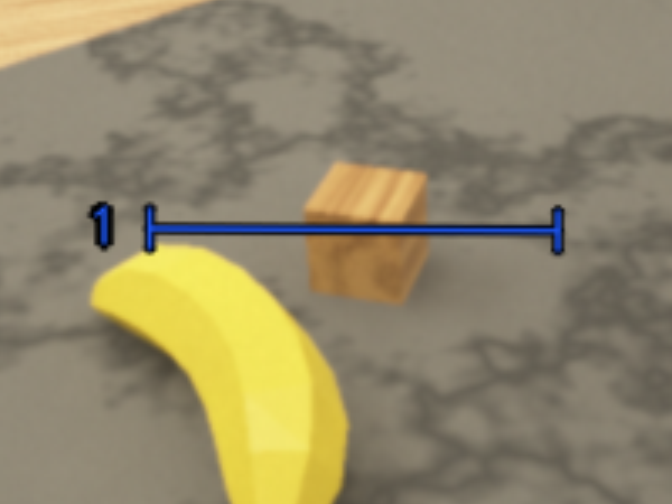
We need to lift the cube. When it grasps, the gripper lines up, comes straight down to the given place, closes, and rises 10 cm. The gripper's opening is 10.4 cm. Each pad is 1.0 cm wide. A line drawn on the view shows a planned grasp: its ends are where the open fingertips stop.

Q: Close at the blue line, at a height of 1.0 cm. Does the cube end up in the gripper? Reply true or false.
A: true
